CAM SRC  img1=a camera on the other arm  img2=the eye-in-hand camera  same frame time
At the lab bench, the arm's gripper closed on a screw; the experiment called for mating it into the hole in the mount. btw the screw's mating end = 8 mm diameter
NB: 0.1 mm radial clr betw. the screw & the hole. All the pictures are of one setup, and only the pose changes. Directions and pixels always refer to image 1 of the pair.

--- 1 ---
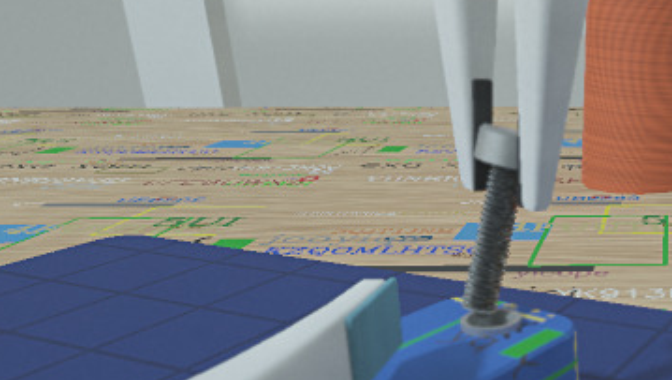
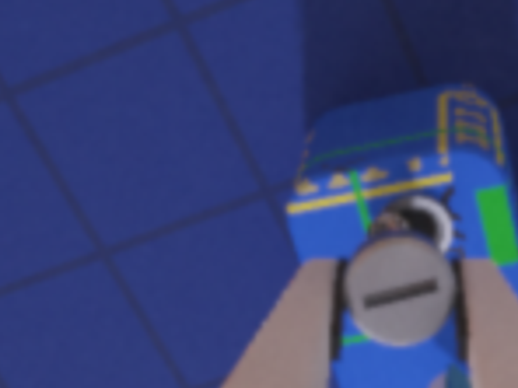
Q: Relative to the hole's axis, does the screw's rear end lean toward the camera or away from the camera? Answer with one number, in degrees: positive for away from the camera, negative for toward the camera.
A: +4.5
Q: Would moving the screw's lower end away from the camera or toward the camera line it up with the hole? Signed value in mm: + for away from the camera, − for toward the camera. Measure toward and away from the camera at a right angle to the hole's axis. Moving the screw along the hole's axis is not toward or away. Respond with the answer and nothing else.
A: -3.5
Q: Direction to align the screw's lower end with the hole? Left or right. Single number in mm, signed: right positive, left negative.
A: +2.5

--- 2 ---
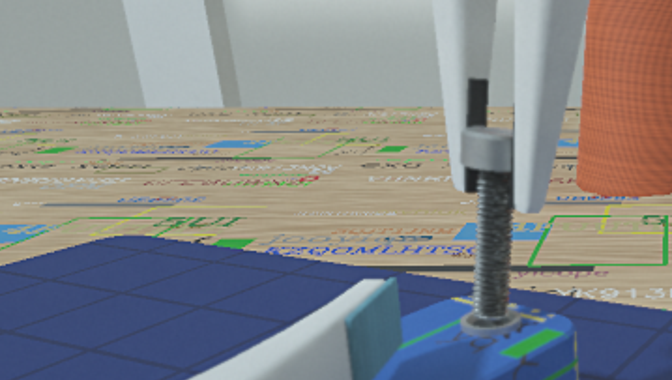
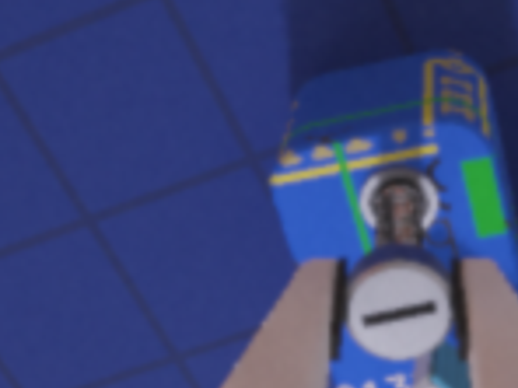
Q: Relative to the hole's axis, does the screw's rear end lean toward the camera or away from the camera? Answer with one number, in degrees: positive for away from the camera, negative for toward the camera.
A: +2.1
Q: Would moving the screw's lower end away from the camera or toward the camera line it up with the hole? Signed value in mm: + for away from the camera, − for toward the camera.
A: +0.1
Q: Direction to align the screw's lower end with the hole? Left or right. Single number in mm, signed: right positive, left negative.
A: +0.1
